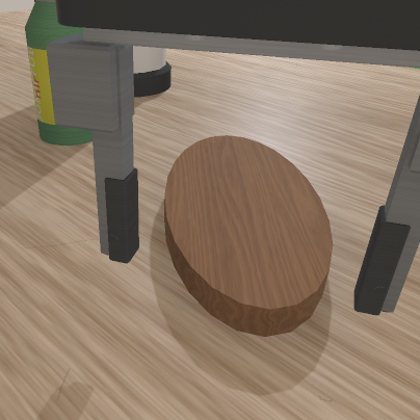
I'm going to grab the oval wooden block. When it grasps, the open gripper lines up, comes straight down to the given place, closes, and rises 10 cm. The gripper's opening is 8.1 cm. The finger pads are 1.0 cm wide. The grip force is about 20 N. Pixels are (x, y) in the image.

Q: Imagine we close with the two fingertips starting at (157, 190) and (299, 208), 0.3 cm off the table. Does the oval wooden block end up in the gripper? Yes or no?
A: No
